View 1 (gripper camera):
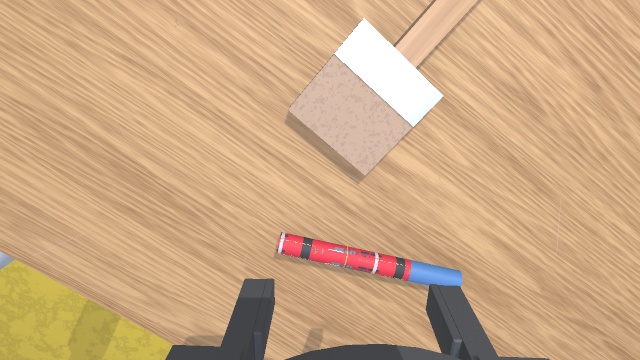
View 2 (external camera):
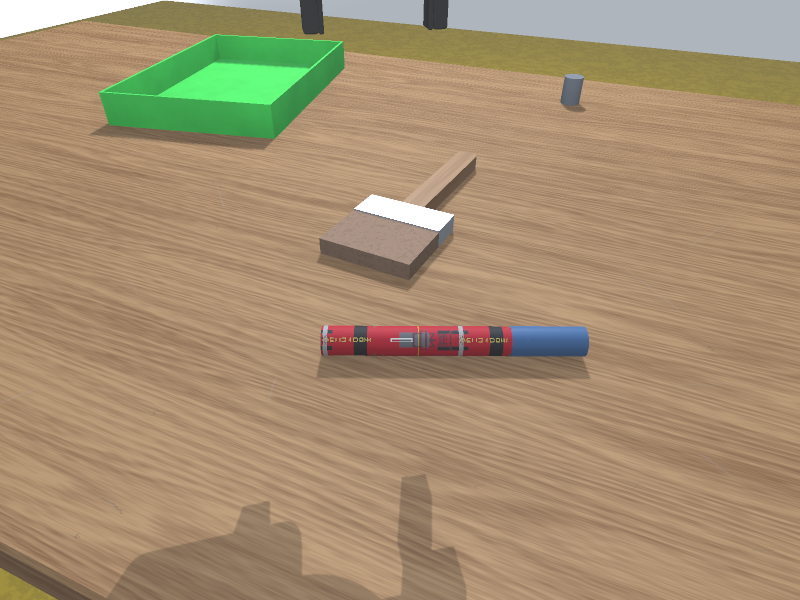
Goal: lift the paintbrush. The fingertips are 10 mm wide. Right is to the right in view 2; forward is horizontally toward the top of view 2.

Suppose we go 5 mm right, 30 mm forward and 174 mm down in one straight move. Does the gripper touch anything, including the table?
Yes
